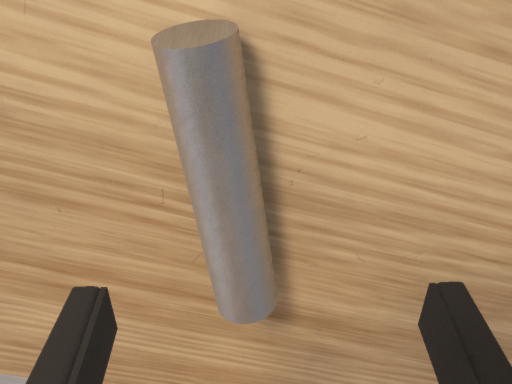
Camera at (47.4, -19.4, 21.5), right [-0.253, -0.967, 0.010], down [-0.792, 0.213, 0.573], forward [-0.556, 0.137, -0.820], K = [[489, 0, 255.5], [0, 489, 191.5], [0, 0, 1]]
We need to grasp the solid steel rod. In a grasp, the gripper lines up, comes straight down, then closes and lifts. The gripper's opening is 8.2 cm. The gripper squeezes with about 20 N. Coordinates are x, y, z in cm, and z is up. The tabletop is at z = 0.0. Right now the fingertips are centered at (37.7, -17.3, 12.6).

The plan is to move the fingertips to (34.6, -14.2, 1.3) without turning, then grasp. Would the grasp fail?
No.

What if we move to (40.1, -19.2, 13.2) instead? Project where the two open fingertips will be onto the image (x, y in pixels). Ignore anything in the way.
(139, 243) and (506, 239)

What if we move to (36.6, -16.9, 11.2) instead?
(124, 298) and (395, 295)

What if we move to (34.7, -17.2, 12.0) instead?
(155, 358) and (419, 354)

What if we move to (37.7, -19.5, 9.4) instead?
(201, 215) and (463, 212)

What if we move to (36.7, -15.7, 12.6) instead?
(73, 342) and (365, 338)

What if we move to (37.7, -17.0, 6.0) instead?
(145, 173) and (362, 171)

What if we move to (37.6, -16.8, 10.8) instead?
(112, 265) and (386, 262)
